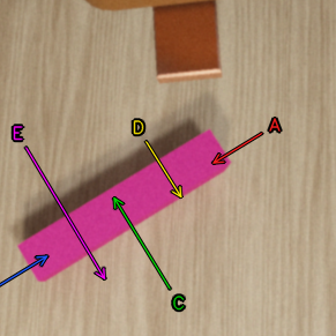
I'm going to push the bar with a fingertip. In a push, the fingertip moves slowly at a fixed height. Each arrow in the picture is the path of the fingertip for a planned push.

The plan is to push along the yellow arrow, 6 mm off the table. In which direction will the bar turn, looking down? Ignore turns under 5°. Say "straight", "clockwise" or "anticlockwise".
clockwise
